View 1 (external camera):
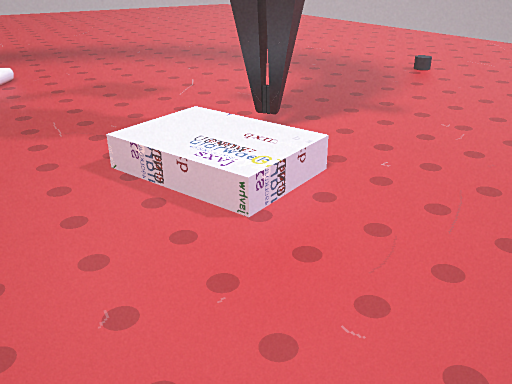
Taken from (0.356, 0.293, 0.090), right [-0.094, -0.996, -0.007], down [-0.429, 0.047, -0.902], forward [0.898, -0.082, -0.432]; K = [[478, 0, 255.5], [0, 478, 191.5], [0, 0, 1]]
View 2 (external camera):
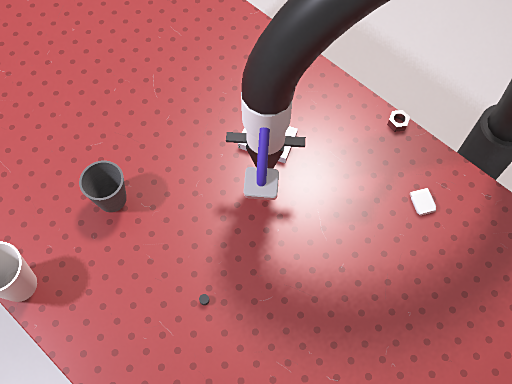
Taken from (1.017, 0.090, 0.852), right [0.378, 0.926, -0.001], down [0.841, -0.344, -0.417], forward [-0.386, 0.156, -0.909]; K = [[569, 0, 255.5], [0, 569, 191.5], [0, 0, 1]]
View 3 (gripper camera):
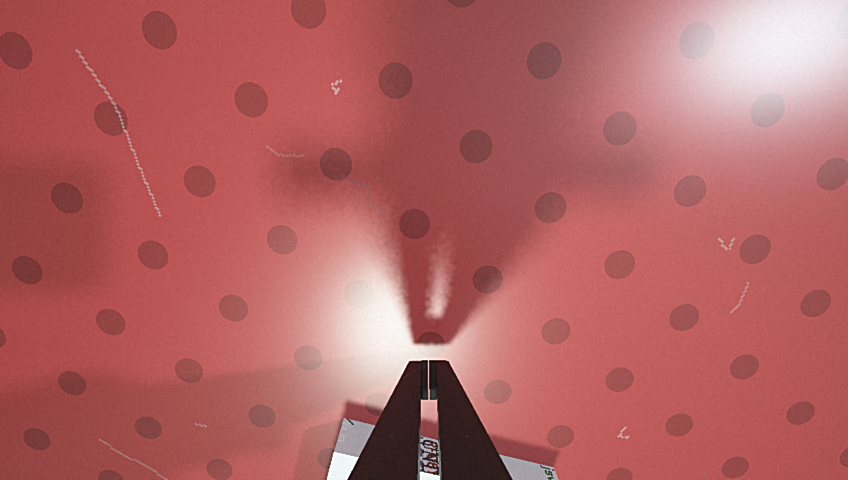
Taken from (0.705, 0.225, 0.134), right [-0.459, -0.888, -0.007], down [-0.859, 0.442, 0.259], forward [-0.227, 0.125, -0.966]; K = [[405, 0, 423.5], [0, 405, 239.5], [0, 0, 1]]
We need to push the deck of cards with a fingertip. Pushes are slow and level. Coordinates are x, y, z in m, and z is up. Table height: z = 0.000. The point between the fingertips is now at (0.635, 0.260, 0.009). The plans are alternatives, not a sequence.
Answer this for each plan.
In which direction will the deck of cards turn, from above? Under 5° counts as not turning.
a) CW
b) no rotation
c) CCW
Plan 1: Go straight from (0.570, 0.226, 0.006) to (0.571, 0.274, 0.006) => a
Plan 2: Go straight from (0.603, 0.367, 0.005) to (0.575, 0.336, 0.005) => c
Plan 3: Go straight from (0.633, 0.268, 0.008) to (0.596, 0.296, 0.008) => c
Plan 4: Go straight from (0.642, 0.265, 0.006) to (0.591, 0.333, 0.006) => c
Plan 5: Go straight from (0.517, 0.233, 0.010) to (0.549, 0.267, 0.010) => b
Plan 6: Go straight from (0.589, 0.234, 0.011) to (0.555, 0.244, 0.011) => a
